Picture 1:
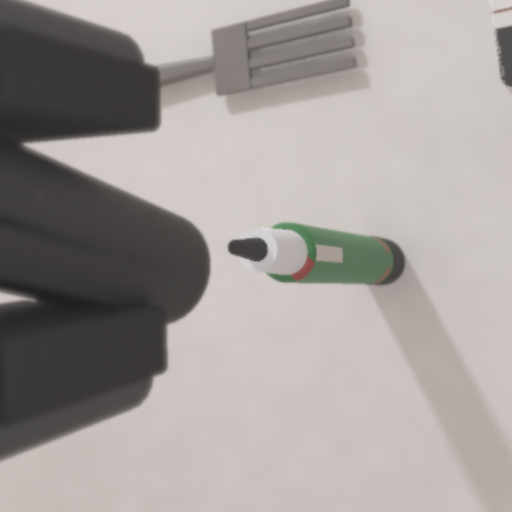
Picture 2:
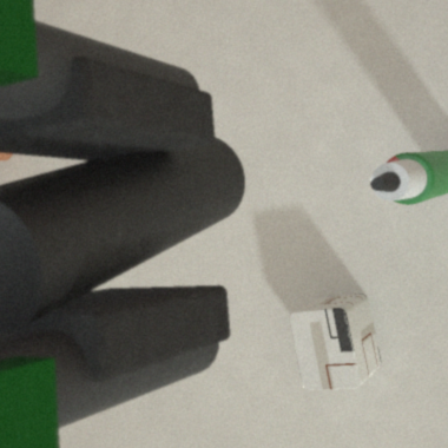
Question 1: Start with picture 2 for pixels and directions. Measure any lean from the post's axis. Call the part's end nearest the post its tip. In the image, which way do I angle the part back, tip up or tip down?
Tip down

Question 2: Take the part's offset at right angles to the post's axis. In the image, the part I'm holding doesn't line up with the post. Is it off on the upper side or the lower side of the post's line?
upper

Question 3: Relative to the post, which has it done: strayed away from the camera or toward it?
away

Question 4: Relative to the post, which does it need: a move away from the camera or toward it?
toward

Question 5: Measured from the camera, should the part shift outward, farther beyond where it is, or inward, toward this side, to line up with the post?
Inward
